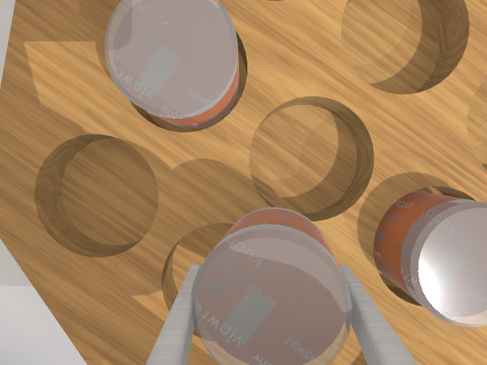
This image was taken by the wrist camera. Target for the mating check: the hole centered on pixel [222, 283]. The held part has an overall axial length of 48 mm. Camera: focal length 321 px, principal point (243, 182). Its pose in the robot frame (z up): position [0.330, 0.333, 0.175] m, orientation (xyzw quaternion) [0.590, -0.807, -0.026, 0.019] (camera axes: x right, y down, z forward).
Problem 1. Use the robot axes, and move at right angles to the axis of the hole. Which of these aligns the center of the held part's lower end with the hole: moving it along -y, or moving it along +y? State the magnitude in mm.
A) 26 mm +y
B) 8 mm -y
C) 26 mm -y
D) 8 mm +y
A

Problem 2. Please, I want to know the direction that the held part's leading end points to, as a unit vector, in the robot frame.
[-0.04, -0.13, -0.99]
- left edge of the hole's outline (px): (161, 285)

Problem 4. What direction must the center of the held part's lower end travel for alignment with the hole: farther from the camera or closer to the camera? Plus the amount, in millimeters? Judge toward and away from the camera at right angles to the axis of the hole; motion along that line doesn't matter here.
farther, 11 mm

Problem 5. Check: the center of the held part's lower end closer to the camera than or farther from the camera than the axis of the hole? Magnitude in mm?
closer, 11 mm
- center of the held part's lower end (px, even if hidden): (274, 260)

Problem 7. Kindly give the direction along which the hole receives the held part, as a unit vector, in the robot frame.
[0.00, 0.00, -1.00]

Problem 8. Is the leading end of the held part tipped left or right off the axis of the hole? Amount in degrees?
right, 8 degrees

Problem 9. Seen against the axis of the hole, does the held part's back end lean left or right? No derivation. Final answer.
left
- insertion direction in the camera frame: [0.00, -0.06, 1.00]
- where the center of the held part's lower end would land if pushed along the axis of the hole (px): (273, 257)

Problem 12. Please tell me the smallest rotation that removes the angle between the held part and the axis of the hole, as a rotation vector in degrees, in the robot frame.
[7, -2, 0]
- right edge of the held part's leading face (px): (325, 260)
